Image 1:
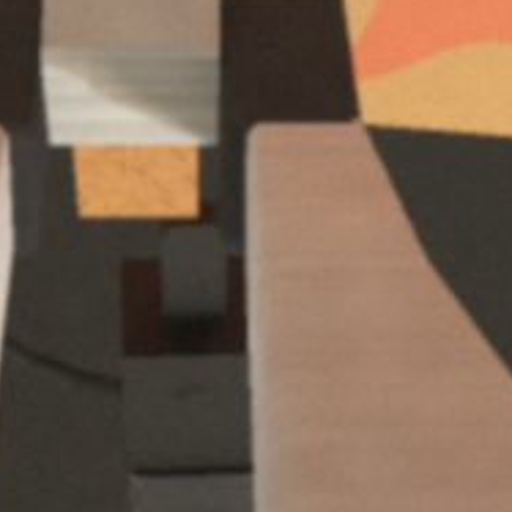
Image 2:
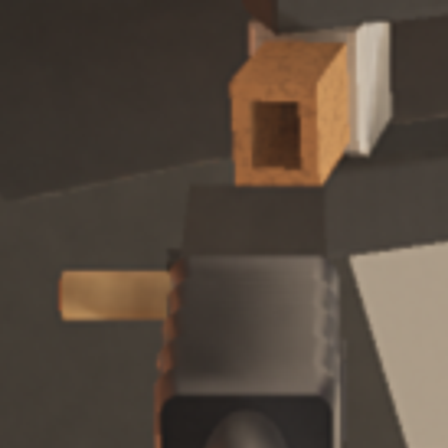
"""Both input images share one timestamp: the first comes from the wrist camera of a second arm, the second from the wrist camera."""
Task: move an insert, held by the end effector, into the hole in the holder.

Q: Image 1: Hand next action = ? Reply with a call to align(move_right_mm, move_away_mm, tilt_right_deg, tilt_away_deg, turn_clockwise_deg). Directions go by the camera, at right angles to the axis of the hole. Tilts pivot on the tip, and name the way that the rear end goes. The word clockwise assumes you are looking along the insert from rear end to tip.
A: align(-4.3, 0.1, 0, 12, -2)
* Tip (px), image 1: (193, 213)
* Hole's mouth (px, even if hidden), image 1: (138, 173)
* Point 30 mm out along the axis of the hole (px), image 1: (145, 338)
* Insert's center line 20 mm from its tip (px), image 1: (194, 362)
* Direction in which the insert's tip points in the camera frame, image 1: [-0.01, -0.72, -0.70]
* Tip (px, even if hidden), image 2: (260, 207)
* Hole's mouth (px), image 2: (275, 135)
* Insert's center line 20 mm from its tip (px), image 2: (256, 296)
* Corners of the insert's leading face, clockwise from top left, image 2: (245, 186), (276, 186), (276, 229), (245, 229)
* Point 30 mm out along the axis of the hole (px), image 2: (187, 257)
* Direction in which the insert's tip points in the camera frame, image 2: [0.00, -0.44, 0.90]
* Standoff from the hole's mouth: 7 mm
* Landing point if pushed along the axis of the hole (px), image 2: (277, 182)
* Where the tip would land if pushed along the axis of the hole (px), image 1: (193, 174)

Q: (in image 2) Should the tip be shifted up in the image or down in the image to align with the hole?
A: Up

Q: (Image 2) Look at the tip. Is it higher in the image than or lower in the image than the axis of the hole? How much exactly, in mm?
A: Lower, 4 mm
